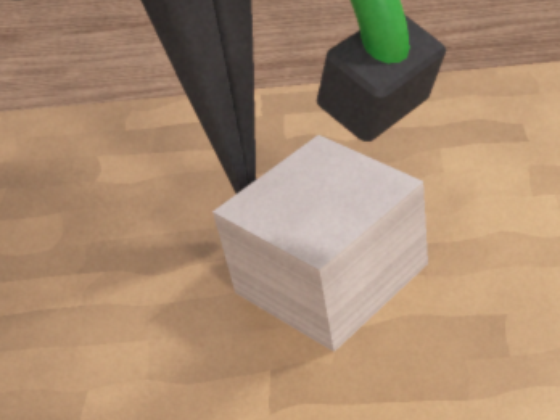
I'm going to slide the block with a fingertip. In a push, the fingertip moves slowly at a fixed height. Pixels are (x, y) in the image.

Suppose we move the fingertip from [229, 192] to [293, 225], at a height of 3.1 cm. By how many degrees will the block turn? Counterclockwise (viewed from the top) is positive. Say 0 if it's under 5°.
6
